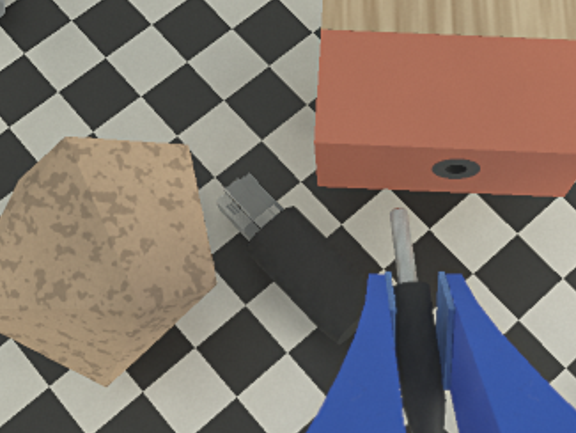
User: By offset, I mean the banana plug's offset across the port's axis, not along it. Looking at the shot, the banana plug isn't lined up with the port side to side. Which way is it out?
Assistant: Left
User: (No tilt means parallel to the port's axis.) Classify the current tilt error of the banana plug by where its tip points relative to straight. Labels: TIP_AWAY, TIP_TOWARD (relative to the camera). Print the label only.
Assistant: TIP_AWAY
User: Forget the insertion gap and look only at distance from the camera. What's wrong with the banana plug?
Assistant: Too far from the camera.
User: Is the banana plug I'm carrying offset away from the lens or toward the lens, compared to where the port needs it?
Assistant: It's offset away from the lens.
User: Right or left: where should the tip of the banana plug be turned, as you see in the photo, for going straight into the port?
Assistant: right
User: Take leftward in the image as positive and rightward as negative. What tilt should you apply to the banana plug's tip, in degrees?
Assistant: -8°
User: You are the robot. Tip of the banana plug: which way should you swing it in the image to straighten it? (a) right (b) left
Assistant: a
